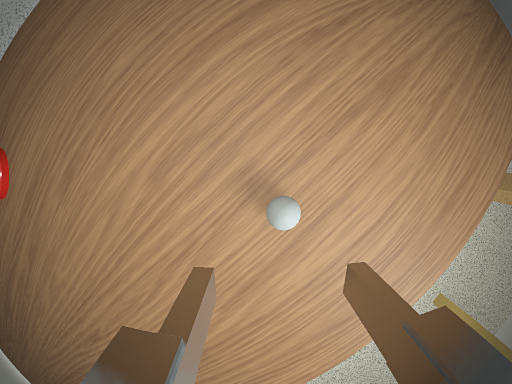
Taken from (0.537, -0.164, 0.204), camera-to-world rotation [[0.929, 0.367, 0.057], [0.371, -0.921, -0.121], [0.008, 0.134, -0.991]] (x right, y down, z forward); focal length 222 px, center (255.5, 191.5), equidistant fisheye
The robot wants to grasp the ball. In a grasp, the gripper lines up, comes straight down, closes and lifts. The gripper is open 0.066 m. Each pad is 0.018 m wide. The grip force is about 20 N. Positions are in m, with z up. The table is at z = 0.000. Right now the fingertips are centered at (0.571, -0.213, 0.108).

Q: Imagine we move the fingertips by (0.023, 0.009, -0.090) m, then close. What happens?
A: It slips out as the fingers close.

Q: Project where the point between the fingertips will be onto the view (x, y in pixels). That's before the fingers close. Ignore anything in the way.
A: (297, 229)

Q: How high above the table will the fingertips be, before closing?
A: 0.018 m
